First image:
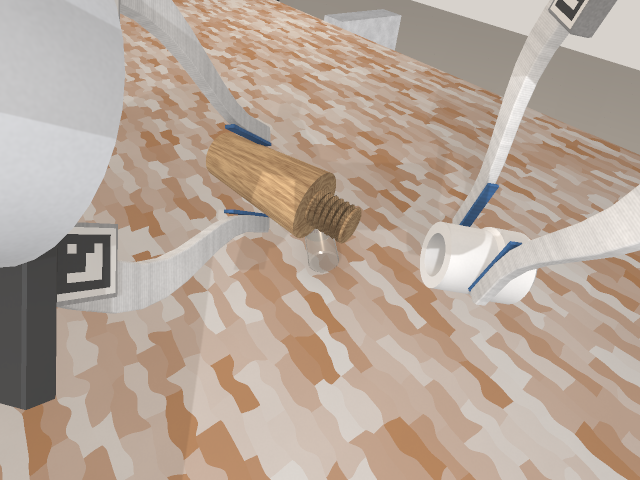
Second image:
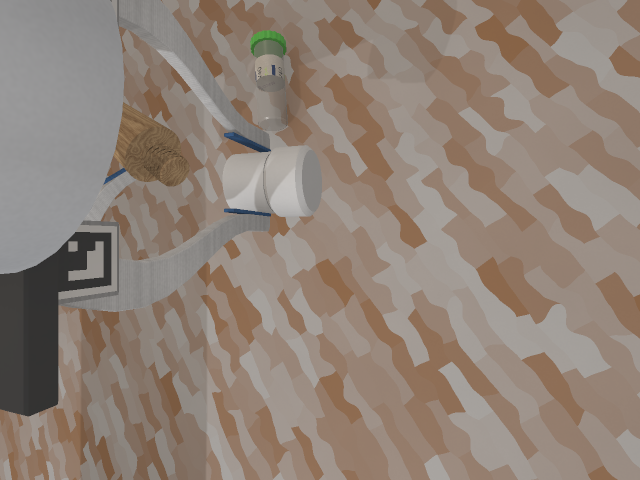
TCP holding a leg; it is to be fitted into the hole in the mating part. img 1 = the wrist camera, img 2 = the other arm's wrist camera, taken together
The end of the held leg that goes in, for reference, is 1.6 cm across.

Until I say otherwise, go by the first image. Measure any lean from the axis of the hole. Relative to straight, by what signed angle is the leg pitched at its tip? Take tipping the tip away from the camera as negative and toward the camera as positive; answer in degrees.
+29.1°
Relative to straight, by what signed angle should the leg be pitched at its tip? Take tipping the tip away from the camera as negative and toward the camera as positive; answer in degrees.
-29.1°
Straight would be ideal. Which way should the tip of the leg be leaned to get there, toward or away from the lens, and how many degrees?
Away from the lens, 29.1°
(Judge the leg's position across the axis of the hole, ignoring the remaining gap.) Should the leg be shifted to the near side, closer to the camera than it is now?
Yes
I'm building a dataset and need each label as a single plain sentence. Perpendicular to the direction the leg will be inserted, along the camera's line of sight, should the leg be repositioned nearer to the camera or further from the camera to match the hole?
It should be repositioned nearer to the camera.
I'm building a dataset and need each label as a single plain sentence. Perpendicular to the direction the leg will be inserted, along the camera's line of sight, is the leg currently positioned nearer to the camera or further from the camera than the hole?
It is positioned further from the camera.
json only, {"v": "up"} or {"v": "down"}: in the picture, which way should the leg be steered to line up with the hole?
{"v": "down"}
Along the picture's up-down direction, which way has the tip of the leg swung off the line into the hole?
Downward
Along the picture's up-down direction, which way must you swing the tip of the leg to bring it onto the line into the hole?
Upward
